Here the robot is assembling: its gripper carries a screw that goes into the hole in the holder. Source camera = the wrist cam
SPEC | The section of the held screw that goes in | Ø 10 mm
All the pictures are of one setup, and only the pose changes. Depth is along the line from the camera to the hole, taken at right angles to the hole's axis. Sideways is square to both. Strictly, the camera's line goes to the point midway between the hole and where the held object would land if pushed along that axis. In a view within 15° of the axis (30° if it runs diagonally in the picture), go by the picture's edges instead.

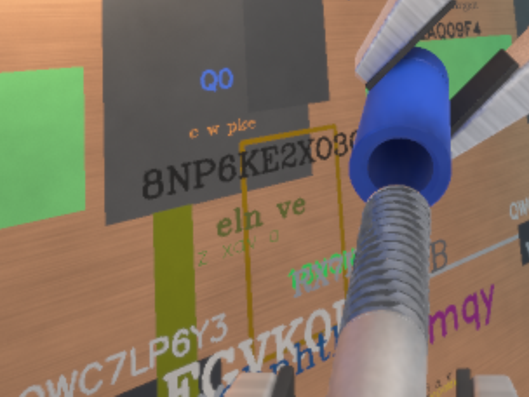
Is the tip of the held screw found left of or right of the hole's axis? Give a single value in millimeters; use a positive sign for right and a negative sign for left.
0

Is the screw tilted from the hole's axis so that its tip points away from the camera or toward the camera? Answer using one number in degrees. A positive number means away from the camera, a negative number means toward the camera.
0.0

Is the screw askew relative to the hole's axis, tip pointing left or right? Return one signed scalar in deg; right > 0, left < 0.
0.0
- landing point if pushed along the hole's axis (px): (402, 162)

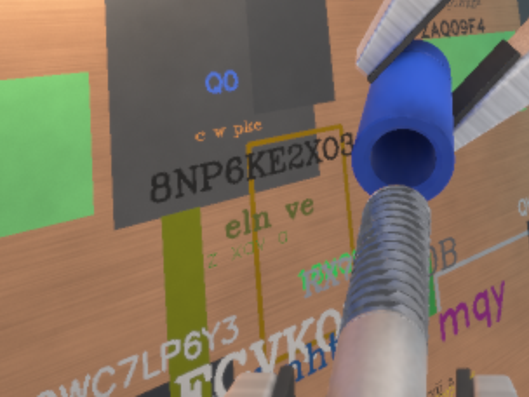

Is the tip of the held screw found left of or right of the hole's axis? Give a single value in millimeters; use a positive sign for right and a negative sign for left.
0

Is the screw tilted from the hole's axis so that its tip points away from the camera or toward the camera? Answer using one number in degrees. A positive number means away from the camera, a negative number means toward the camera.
0.0

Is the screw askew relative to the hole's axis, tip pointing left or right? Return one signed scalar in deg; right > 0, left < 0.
0.0
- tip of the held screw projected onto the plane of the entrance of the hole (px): (402, 162)

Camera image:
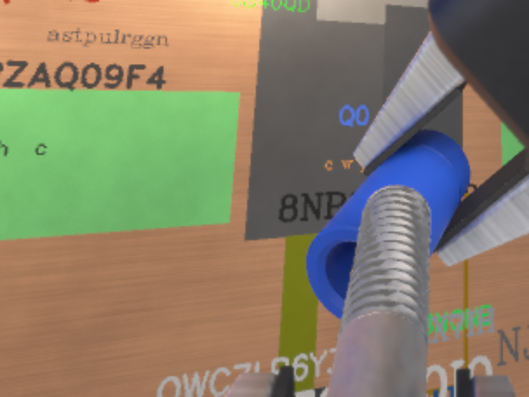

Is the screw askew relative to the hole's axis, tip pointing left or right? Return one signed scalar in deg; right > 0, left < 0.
-17.6
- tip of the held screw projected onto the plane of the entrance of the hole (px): (401, 207)

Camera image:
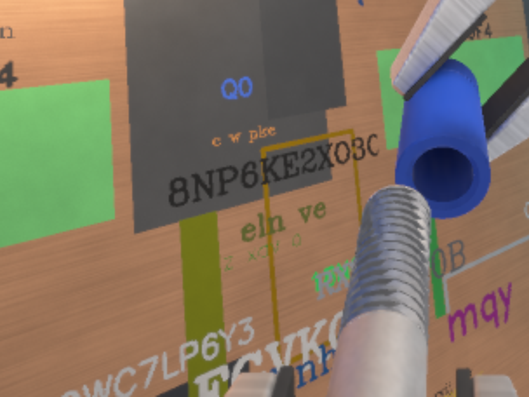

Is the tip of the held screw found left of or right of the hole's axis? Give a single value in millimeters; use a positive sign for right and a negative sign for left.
-7

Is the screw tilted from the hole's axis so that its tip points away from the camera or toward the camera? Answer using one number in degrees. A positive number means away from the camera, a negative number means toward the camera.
0.0

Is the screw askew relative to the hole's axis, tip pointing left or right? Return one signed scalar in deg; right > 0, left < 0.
0.0
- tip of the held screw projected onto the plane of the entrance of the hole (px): (405, 143)

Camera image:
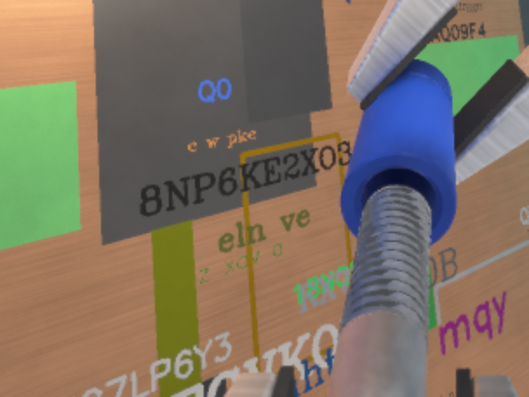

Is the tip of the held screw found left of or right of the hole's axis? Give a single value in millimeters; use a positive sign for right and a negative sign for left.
0

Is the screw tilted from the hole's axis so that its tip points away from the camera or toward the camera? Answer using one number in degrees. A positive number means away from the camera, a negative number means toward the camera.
0.0

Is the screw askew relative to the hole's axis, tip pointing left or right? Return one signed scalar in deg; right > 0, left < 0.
0.0
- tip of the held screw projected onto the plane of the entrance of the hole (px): (398, 204)

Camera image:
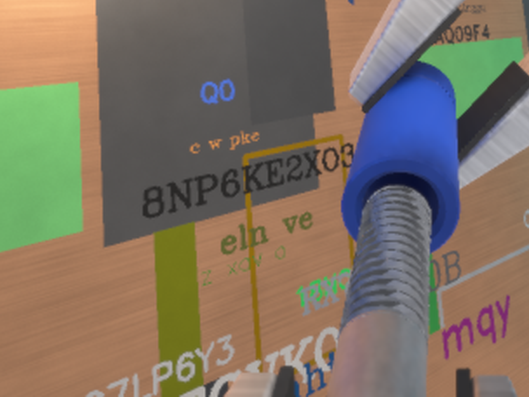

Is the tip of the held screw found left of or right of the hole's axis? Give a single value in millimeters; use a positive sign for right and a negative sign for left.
0

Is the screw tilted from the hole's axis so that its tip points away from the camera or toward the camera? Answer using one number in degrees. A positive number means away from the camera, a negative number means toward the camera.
-0.1

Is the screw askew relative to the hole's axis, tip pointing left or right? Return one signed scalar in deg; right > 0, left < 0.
-0.4
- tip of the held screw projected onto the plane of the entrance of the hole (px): (397, 212)

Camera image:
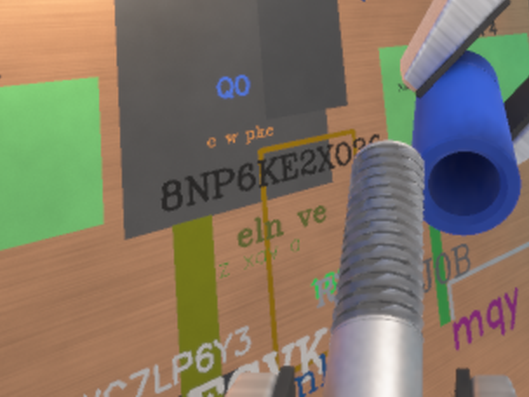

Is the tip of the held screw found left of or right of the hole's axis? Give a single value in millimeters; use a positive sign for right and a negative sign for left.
-11

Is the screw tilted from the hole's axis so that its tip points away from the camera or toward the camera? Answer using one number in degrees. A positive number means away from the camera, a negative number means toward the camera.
-18.8

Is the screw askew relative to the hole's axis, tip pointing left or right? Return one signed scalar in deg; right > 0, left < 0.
-1.7
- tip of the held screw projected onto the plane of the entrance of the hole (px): (392, 136)

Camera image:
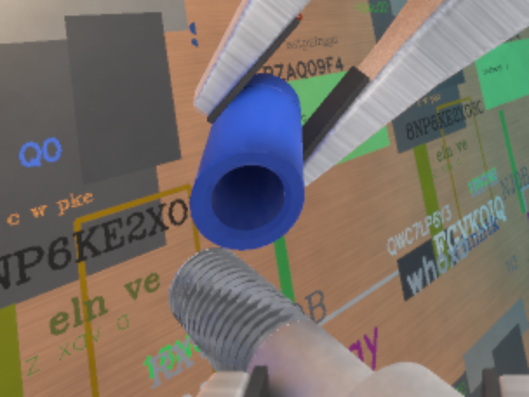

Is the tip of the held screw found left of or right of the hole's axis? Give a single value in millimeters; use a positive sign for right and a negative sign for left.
-4

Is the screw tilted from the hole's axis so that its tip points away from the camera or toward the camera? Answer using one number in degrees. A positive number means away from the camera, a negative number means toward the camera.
14.1

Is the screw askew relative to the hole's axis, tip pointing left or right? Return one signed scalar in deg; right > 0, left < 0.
-26.0
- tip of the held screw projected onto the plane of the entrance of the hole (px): (217, 222)
